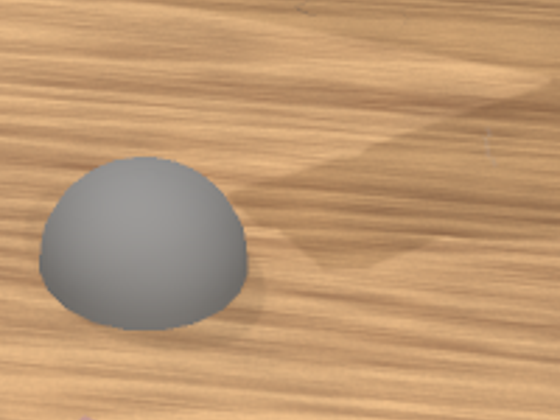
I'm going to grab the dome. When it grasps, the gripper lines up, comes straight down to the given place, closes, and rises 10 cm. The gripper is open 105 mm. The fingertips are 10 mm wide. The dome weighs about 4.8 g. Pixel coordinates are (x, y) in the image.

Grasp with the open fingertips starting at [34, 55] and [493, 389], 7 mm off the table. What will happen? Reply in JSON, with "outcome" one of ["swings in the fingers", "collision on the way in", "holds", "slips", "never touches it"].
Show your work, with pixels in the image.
Way in: clear.
The fingers overlap it by 6 mm from their tips.
They meet a corner or a slope.
That's too steep for friction to hold.
Answer: {"outcome": "slips"}
